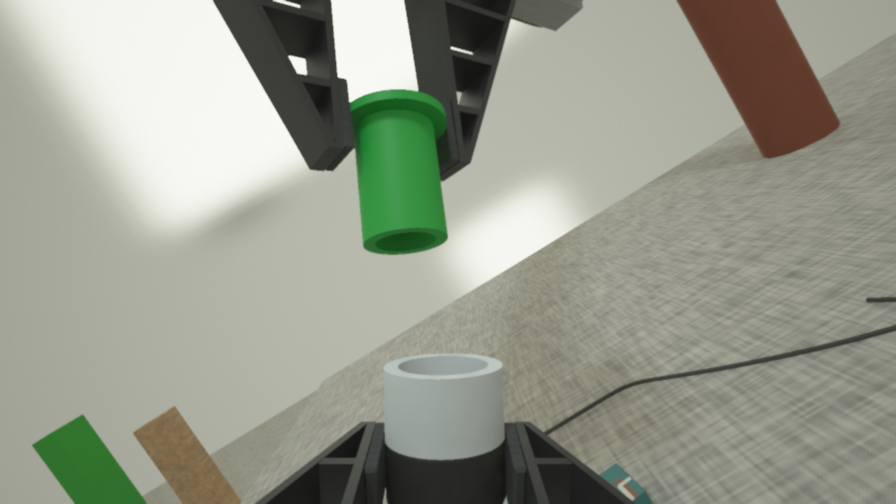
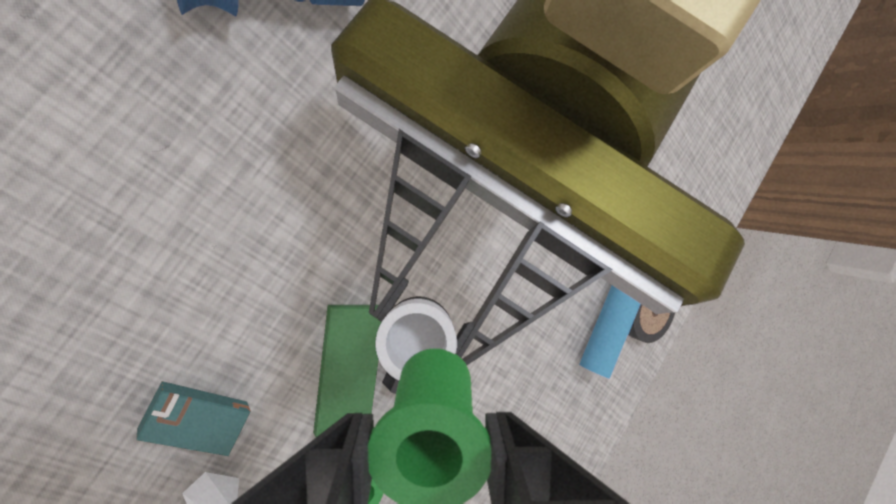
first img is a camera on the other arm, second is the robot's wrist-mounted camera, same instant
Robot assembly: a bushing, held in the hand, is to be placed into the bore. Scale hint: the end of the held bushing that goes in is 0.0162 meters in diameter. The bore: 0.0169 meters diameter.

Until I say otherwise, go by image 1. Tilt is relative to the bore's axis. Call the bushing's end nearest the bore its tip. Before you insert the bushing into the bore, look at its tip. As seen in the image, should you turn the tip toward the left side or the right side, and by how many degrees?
The left side, 5 degrees

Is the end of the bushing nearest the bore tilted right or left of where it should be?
right

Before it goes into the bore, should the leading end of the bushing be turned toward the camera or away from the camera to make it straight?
away

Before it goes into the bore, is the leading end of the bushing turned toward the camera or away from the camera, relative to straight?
toward

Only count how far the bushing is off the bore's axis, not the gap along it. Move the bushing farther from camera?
No

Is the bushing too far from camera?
Yes
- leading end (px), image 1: x=405, y=242
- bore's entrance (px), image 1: x=443, y=364
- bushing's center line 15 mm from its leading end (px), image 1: x=398, y=171
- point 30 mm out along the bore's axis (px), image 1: x=439, y=205
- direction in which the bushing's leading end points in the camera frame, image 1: [0.13, 0.95, -0.28]
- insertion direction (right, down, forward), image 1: [0.02, 1.00, -0.03]
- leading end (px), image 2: x=435, y=380
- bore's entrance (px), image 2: x=416, y=343
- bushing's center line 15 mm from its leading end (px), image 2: x=432, y=420
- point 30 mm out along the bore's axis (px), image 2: x=412, y=369
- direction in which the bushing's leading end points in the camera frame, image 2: [0.02, -0.25, 0.97]
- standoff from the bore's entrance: 23.1 mm
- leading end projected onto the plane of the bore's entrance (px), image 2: x=434, y=358
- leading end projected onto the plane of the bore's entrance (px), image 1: x=408, y=364

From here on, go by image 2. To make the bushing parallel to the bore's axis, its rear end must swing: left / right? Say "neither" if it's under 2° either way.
right

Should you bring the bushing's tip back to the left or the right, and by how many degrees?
The left, 3°

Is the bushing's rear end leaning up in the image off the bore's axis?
no

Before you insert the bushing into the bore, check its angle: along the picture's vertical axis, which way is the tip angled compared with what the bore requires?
Up
